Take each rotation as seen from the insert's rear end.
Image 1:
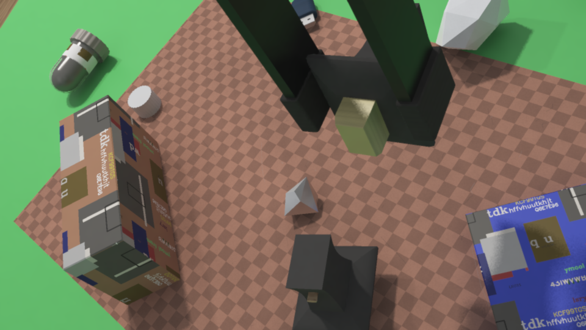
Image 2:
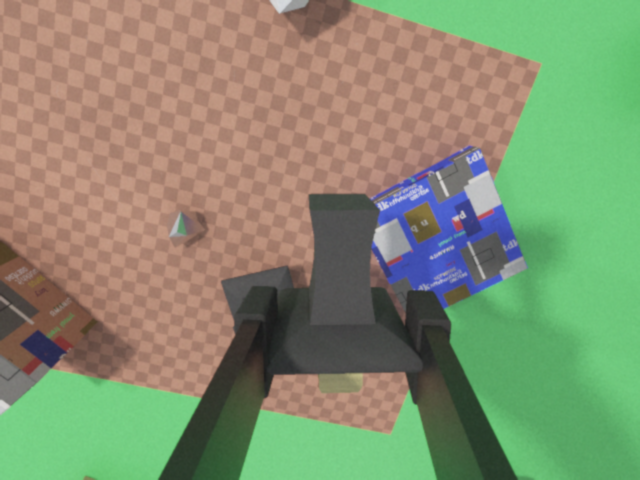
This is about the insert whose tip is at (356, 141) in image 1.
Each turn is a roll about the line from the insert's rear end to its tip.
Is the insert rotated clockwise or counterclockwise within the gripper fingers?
Counterclockwise

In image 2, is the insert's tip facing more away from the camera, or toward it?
Away

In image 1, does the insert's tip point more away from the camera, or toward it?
Toward
